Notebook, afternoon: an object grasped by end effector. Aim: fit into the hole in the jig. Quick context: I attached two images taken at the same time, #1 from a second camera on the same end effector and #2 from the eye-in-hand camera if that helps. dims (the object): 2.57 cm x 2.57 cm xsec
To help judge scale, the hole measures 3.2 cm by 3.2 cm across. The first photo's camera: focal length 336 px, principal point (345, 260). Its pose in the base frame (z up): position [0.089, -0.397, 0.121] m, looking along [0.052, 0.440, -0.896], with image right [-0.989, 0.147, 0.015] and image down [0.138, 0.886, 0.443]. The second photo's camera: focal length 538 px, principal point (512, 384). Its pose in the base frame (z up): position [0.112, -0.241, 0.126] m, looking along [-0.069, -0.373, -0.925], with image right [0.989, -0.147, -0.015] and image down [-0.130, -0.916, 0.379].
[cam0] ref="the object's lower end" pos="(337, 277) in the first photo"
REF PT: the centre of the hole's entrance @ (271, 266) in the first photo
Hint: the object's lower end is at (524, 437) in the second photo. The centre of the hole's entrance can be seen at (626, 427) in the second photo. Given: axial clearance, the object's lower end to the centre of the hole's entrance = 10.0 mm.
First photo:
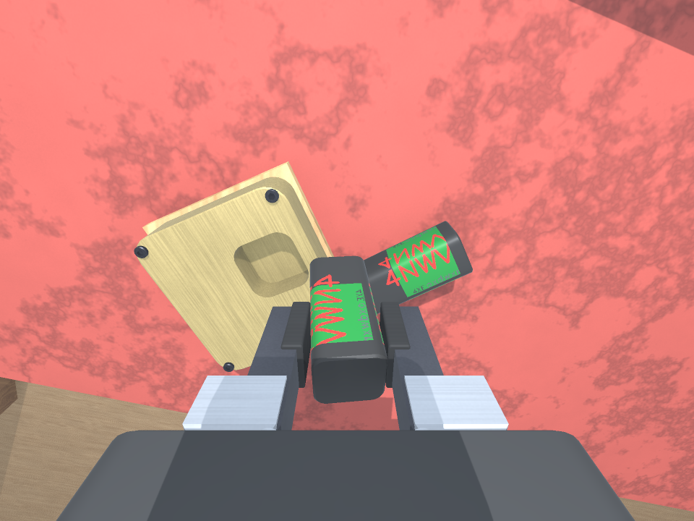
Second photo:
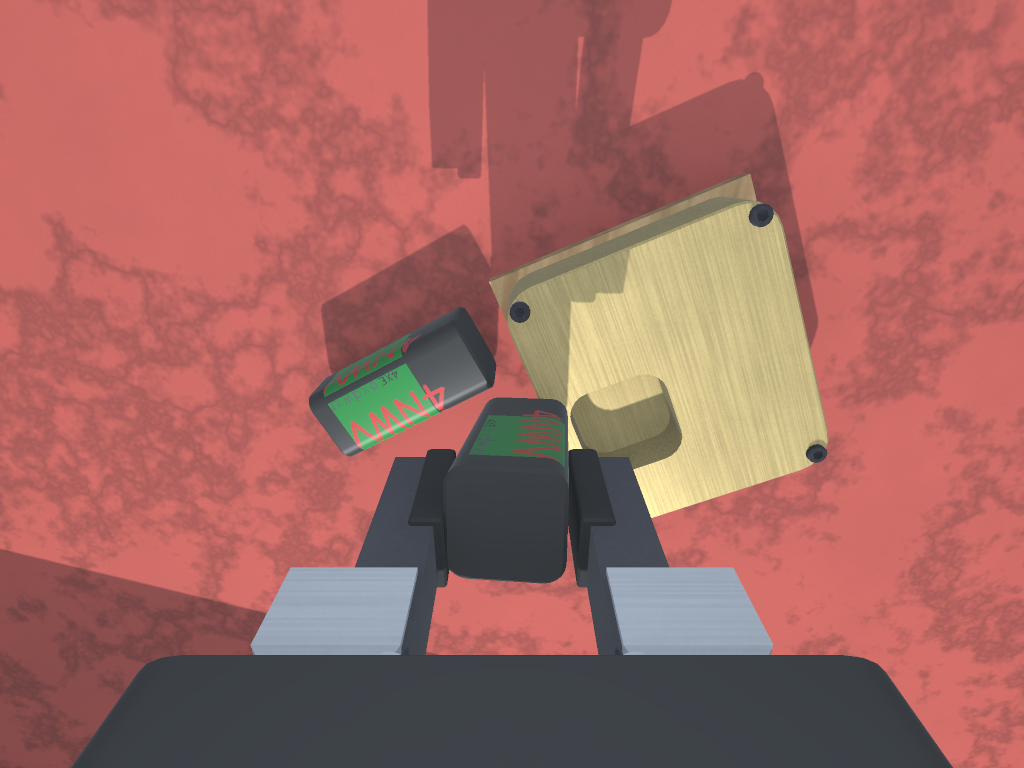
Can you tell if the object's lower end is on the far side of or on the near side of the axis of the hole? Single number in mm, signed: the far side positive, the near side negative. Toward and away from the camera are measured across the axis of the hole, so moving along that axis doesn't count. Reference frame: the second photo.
-8.6
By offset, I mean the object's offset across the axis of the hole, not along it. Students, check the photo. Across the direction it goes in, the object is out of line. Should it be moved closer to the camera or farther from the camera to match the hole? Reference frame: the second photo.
Farther
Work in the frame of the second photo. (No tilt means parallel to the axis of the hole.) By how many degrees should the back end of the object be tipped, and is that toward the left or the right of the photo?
2°, toward the right.
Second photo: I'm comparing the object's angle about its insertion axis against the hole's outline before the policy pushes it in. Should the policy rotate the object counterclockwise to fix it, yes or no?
Yes.
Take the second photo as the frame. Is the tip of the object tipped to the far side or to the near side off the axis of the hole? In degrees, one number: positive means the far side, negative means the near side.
10
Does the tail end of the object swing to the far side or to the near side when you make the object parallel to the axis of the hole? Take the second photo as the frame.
Far side
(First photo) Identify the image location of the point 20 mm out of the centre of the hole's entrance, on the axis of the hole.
(263, 286)
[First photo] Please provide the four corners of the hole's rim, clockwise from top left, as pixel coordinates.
(227, 251), (285, 227), (314, 281), (259, 301)
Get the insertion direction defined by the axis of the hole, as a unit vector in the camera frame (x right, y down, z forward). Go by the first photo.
[-0.01, -0.44, 0.90]
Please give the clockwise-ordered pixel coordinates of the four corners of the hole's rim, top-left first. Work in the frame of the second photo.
(563, 402), (660, 366), (688, 450), (596, 482)
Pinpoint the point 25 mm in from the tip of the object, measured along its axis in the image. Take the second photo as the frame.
(518, 468)
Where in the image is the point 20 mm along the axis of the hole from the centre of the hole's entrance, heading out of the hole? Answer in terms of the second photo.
(639, 458)
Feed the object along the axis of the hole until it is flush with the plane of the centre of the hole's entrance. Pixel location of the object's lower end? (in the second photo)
(524, 423)
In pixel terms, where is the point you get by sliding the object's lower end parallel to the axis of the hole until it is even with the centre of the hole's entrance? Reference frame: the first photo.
(337, 267)
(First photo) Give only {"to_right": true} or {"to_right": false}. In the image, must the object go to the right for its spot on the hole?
{"to_right": false}
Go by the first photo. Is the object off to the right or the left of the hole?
It's off to the right.
